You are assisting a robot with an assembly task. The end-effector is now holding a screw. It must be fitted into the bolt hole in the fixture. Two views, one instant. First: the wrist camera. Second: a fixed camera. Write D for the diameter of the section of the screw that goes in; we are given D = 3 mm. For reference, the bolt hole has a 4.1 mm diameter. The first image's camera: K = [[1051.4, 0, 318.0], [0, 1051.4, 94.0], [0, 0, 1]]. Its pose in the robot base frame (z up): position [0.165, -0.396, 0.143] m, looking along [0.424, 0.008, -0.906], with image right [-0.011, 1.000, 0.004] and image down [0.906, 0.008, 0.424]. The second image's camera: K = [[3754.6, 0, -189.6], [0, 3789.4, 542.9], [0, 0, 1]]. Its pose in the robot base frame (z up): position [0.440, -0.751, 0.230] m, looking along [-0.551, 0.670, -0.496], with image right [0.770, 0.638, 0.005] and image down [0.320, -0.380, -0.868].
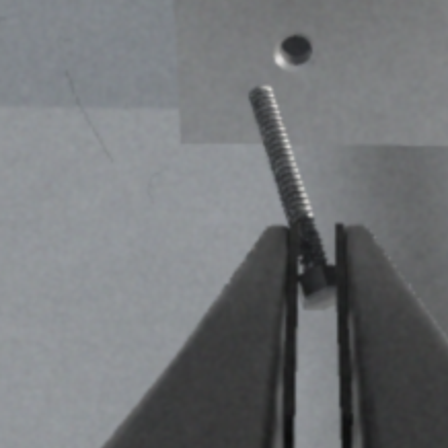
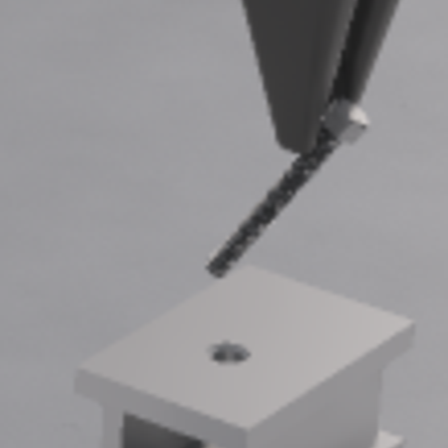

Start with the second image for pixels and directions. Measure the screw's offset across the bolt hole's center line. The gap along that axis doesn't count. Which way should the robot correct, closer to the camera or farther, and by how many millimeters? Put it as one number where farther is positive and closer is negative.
+3 mm

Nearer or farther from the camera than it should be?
nearer

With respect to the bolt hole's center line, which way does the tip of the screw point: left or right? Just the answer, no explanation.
left

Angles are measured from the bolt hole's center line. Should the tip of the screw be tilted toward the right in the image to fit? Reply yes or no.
yes

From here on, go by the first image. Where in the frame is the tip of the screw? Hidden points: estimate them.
[260, 91]

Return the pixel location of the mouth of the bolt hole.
[295, 52]

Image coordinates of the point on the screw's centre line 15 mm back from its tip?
[295, 202]

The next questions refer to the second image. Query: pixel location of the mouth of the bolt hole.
[227, 353]

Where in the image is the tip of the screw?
[213, 271]

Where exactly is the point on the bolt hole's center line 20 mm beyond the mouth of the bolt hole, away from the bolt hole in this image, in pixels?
[237, 204]

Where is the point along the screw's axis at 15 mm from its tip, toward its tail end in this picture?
[291, 182]

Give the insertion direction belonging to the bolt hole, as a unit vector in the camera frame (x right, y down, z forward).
[-0.01, 0.87, 0.50]

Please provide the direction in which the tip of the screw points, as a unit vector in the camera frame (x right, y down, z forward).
[-0.57, 0.66, 0.49]

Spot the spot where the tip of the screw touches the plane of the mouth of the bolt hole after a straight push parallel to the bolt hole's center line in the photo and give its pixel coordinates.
[207, 363]

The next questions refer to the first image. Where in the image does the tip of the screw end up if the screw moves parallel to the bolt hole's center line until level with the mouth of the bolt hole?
[264, 49]

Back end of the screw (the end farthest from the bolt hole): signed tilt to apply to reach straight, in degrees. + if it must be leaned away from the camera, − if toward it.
-30°

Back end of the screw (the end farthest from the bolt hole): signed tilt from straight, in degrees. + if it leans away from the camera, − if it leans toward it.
30°
